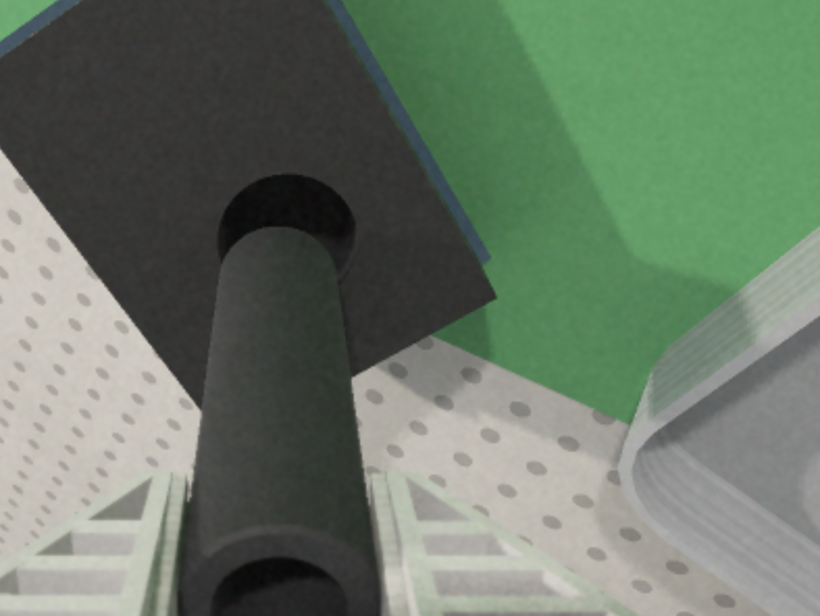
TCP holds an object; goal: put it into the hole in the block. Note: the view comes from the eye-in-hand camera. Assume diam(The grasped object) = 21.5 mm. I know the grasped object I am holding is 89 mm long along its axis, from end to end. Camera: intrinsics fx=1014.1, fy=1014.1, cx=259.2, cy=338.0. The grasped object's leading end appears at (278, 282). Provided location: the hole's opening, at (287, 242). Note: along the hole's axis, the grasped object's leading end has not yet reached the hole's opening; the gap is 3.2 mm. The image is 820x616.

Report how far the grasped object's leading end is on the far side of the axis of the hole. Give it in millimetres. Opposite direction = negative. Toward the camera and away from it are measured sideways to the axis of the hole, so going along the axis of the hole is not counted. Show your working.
Tip at (278, 282), hole at (287, 242)
Gap along the axis ≈ 3.2 mm
Pushed straight in, it lands at (278, 275)
Its miss has a component of 33.2 px to the far side
Scale that way ≈ 5.08 px/mm
Offset = 33.2 / 5.08 = 6.5 mm
=> 6.5
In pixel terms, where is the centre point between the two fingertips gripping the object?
(278, 503)
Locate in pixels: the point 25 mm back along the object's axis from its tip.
(278, 342)
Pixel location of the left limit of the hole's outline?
(217, 243)
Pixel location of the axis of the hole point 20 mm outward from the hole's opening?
(288, 284)
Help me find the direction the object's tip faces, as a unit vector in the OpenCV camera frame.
[0.01, -0.44, 0.90]
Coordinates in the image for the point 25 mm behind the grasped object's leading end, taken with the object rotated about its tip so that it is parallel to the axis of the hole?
(278, 342)
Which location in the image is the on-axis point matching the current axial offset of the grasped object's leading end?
(287, 248)
